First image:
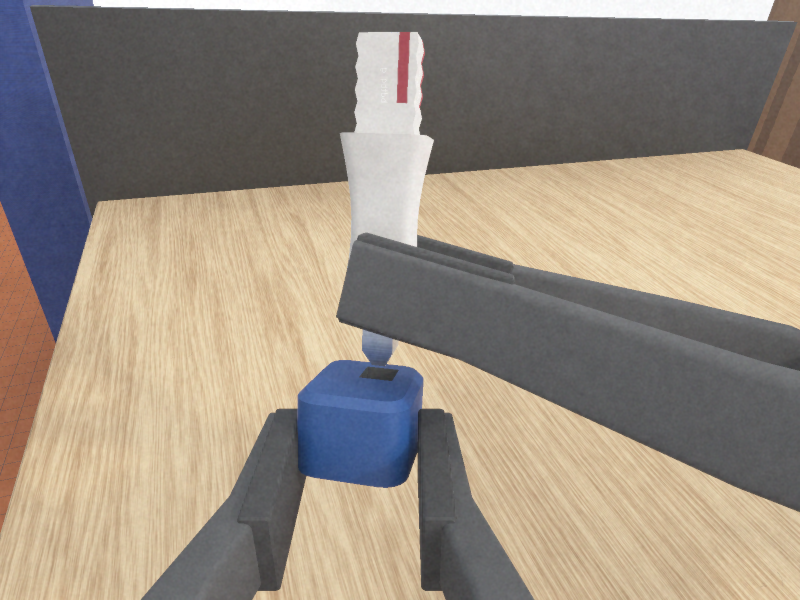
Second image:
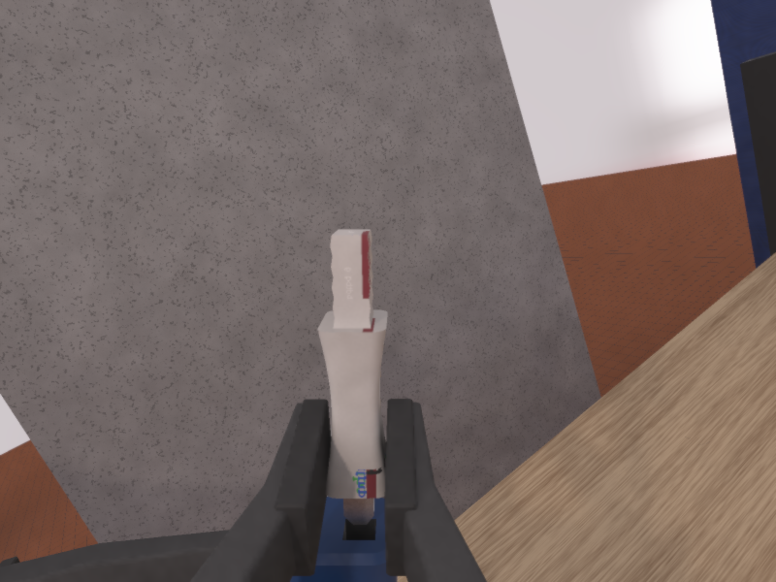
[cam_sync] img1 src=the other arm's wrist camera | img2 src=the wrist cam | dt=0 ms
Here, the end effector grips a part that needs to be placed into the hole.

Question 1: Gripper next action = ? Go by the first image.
It's lined up and straight, so guide it straight in.
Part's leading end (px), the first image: (380, 363)
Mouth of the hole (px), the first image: (379, 373)
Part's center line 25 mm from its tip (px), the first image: (383, 271)
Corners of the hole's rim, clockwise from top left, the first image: (367, 366), (399, 369), (392, 381), (358, 377)
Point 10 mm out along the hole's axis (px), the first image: (380, 337)
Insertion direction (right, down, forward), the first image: [-0.04, 0.97, 0.22]
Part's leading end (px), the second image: (360, 520)
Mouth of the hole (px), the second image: (359, 529)
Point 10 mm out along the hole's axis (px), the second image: (359, 497)
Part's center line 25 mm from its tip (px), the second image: (357, 439)
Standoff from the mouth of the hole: 2.8 mm
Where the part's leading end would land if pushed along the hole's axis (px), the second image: (360, 529)
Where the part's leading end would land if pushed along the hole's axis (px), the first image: (379, 373)
